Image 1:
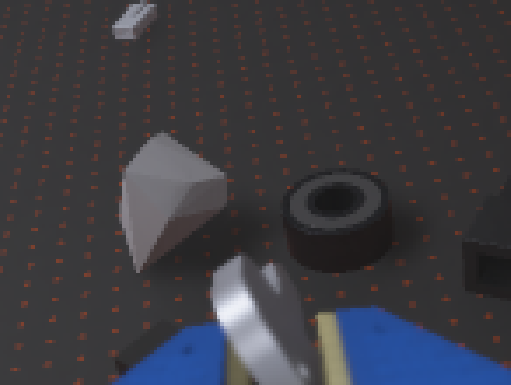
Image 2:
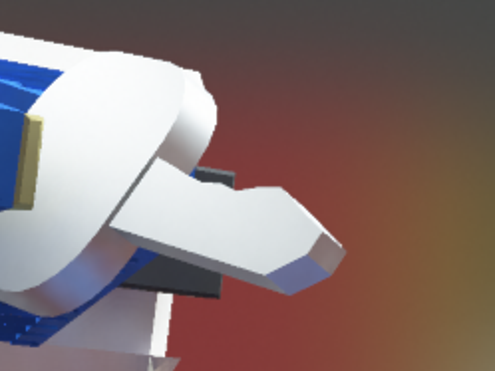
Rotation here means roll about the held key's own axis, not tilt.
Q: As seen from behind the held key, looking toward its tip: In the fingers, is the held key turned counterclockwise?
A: Yes
